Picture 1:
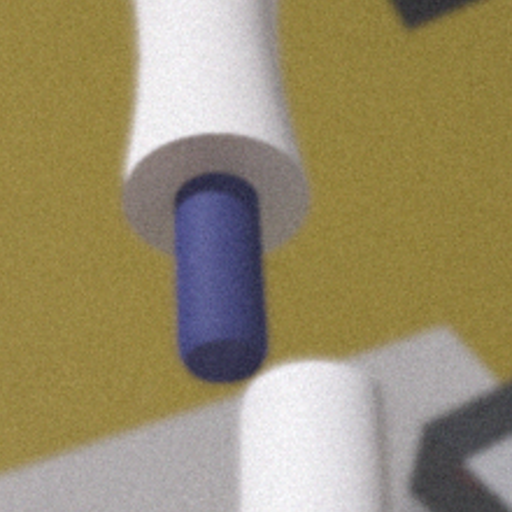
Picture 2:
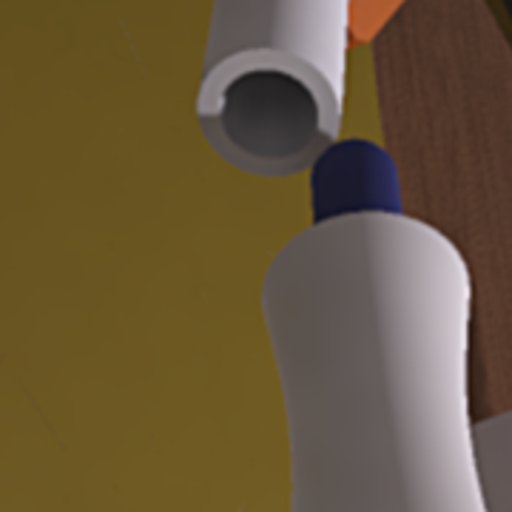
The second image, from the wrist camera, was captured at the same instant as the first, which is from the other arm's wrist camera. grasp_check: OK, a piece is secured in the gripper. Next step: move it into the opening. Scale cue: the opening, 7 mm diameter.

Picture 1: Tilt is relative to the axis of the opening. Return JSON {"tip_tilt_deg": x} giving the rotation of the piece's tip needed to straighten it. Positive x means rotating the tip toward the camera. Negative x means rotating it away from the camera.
{"tip_tilt_deg": 4.3}

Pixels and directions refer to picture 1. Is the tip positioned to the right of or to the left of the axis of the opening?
Left

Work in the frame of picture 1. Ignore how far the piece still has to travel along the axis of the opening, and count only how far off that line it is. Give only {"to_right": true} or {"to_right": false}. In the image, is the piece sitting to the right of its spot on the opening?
{"to_right": false}

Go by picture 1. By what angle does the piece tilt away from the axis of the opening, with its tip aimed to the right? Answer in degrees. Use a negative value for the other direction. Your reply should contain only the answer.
2.8

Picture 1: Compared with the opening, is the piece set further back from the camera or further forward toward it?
Further forward

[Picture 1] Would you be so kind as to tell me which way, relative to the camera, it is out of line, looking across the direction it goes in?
Toward the camera
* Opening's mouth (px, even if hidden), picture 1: (313, 407)
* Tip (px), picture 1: (224, 362)
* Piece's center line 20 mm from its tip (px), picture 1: (213, 137)
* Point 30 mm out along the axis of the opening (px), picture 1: (304, 109)
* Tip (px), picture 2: (353, 170)
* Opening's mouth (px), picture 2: (269, 115)
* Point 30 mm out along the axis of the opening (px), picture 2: (234, 422)
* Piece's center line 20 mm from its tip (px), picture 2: (372, 364)
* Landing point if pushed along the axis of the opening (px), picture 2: (353, 158)
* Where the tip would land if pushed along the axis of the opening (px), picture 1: (223, 380)

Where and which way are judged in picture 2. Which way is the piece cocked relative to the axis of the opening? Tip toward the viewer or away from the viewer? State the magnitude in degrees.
Away, 0.6°

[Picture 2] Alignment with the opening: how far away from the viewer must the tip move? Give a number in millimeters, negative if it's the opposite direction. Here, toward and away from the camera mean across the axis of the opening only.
-3
